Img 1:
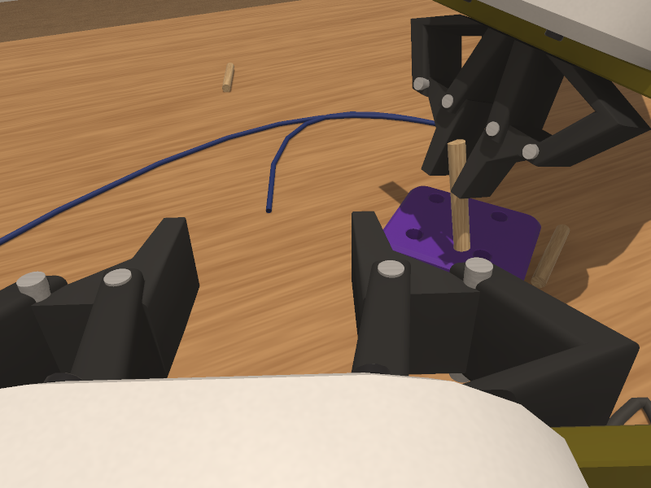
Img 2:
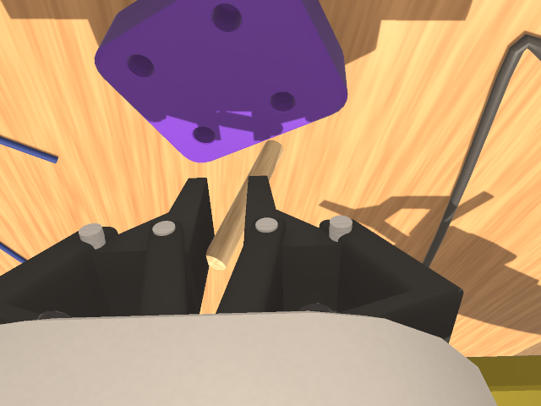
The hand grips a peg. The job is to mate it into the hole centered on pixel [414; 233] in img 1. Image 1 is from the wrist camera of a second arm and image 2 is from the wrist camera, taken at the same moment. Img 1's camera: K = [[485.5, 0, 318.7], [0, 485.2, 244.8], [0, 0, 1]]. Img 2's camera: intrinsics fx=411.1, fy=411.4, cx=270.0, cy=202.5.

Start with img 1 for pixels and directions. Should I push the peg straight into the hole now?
Not yet. Tilt the peg's rear end 14° right and 12° closer to the camera, pivoting on its tip. Shift the peg 20 mm left and 13 mm farther from the camera. Then push it straight in.
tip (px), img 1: [462, 247]
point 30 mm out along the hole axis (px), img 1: [423, 176]
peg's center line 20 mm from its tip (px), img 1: [459, 201]
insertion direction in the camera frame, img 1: [0.01, 0.75, 0.67]
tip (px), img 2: [274, 147]
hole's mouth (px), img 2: [204, 135]
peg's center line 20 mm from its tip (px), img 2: [249, 195]
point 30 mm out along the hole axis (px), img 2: [188, 208]
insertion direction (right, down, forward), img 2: [0.05, -0.80, 0.60]
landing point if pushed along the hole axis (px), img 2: [275, 130]
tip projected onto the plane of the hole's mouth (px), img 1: [458, 262]
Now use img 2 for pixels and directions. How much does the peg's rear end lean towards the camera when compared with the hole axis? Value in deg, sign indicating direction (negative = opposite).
-3
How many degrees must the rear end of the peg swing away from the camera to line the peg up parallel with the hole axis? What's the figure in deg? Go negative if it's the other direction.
-3
